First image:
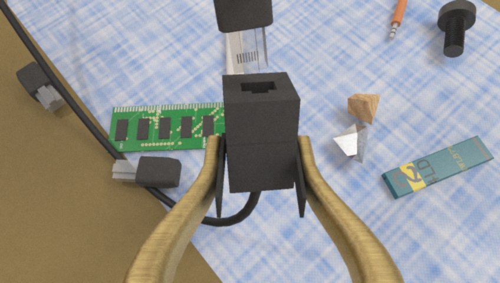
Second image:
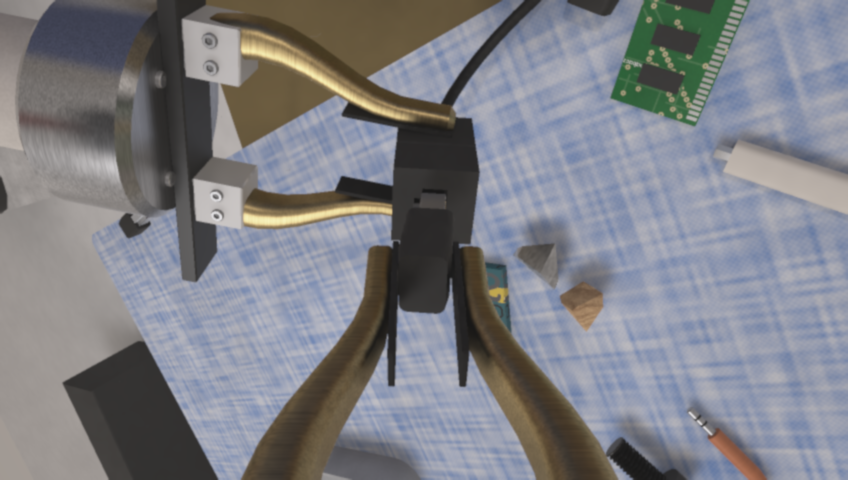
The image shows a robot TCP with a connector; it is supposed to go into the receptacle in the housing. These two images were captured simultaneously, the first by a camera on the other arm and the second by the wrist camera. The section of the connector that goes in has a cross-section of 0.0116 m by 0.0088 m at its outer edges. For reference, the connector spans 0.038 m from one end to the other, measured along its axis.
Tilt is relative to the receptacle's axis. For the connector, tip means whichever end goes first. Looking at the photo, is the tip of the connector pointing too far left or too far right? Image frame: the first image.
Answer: It's pointing too far right.
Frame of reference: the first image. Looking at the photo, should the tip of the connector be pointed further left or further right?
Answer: It should be pointed further left.
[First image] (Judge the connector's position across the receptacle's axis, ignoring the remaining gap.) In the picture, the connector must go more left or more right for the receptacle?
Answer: More right
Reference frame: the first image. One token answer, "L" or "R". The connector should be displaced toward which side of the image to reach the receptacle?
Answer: R
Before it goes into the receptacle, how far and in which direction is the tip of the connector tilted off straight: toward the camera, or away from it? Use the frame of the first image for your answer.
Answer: 5° away from the camera
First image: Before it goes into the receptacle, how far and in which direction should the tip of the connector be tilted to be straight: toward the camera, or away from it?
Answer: 5° toward the camera
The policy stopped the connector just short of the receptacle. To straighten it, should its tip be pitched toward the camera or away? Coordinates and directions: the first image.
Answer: Its tip should be pitched toward the camera.
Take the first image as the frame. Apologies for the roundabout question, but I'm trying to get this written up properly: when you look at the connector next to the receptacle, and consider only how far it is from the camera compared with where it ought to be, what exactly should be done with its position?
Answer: Move it farther from the camera
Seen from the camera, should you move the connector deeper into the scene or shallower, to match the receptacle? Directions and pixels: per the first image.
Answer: Deeper
